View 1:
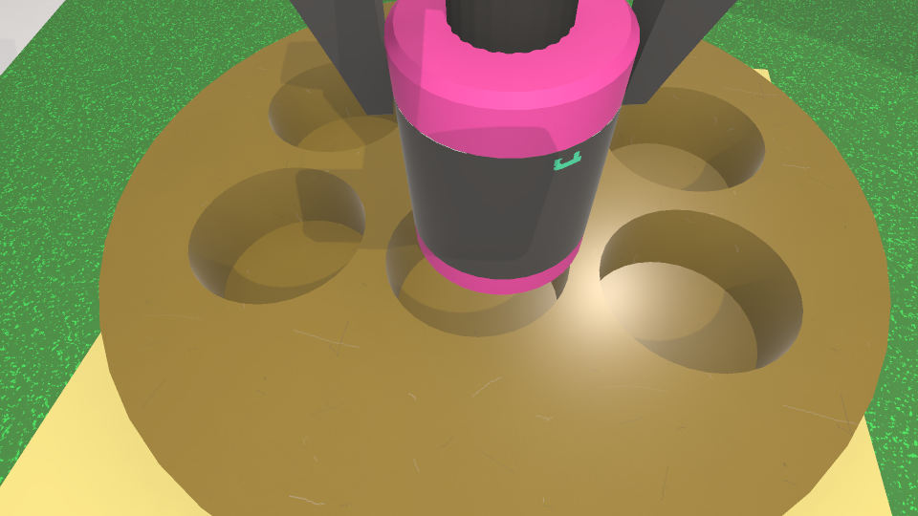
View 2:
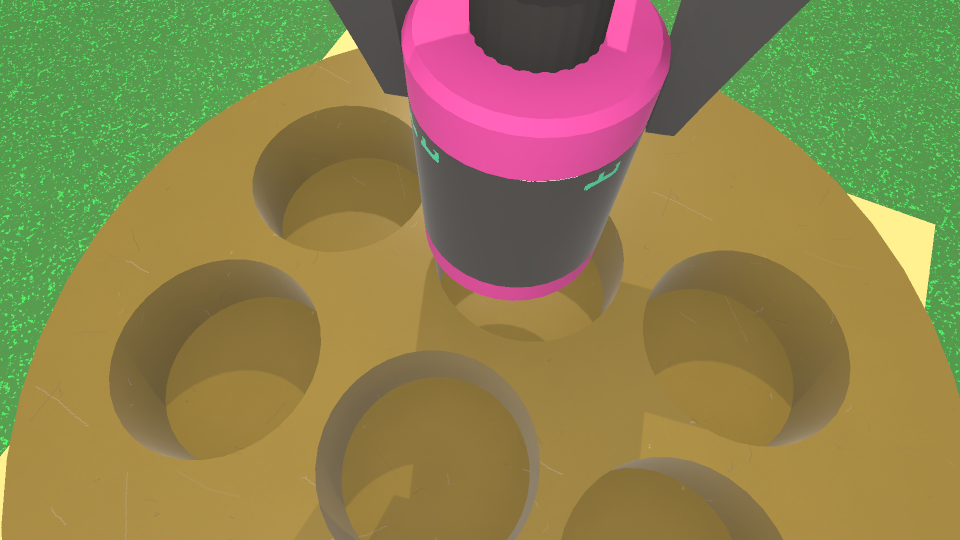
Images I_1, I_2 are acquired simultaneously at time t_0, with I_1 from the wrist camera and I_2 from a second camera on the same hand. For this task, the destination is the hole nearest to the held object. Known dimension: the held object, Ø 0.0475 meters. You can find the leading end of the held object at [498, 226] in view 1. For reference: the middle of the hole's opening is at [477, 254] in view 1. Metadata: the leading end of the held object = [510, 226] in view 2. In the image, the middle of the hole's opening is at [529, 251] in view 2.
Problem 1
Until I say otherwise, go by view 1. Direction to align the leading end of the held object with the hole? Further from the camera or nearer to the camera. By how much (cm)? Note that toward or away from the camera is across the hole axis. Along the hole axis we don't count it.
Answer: 0.1 cm nearer
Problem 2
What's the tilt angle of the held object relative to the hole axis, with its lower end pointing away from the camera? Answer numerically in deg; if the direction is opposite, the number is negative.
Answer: 3
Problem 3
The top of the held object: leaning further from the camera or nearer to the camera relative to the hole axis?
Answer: Nearer
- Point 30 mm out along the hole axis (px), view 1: [477, 186]
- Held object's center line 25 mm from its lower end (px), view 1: [502, 166]
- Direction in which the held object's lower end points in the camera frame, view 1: [0.03, 0.55, 0.83]
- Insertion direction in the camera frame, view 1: [0.03, 0.59, 0.81]
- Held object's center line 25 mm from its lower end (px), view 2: [518, 170]
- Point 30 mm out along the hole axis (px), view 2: [539, 196]
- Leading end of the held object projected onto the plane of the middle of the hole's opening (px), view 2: [508, 247]
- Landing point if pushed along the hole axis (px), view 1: [497, 252]
